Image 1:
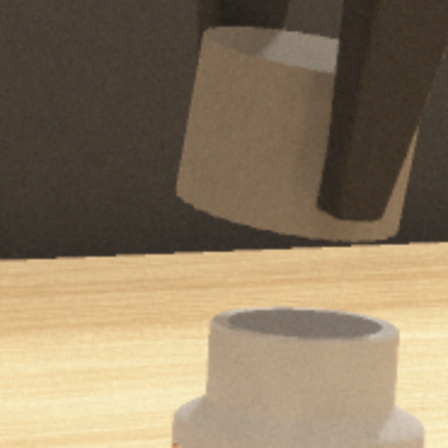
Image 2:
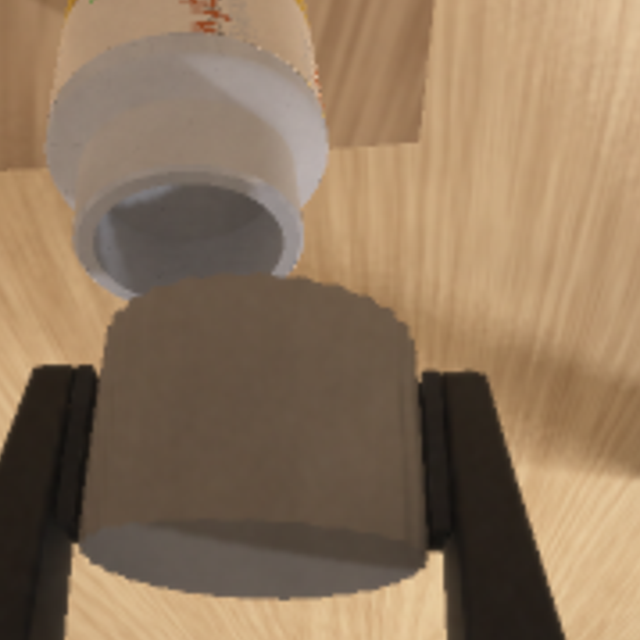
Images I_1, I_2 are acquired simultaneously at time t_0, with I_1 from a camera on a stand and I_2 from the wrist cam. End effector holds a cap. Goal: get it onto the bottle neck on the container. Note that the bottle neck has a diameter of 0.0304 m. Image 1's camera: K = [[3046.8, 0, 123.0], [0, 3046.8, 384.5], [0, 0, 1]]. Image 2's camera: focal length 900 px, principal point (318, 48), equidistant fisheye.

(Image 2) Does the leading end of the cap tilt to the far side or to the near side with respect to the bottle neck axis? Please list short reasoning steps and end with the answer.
If it were straight, the cap would be seen about 58° from end-on
It's seen about 63° from end-on
Its tail end leans 63 - 58 = 5° to the far side, so its leading end points to the near side
Answer: Near side

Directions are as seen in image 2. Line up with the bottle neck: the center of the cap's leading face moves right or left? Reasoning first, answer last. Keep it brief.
Leading end at (260, 353), bottle neck at (188, 248)
Gap along the axis ≈ 17.0 mm
Pushed straight on, it lands at (250, 243)
Its miss has a component of 62.2 px right
Scale that way ≈ 7.69 px/mm
Offset = 62.2 / 7.69 = 8.1 mm
Answer: Left

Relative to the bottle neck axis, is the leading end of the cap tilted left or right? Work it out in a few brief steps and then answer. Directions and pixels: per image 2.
Leading end at (260, 353)
20 mm back along its center line: (254, 514)
If it were straight, that would be at (275, 508)
The difference has a component of 21.1 px left
At about 9.44 px/mm, that's 21.1 / 9.44 = 2.2 mm
Its tail end leans asin(2.2 / 20) = 6° that way, so its leading end points right
Answer: Right

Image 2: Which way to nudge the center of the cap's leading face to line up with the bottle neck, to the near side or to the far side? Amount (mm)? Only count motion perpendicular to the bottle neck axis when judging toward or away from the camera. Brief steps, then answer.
Image 2: leading end at (260, 353), bottle neck at (188, 248)
Image 1: leading end at (286, 210), bottle neck at (304, 323)
Let g be the gap along the axis, d the offset away from image 2's camera, and s the offset to the right in image 2
s ≈ 8.1 mm
In image 2 it looks 12.7 mm out along the axis: 0.78 g + 0.63 d - 0.03 s = 12.7
In image 1 it looks -3.9 mm across the axis (right is positive): 0.9 d - 0.44 s = -3.9
Solving: g = 16.9 mm, d = -0.4 mm
Answer: 0.4 mm to the far side

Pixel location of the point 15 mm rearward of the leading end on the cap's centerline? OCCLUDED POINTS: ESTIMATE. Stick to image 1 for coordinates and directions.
(303, 119)

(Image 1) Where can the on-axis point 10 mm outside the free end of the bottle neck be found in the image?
(308, 261)

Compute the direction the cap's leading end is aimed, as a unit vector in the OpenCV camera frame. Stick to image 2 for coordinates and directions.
[0.00, -0.69, 0.73]

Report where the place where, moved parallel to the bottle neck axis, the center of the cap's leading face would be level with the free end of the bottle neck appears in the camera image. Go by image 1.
(280, 314)
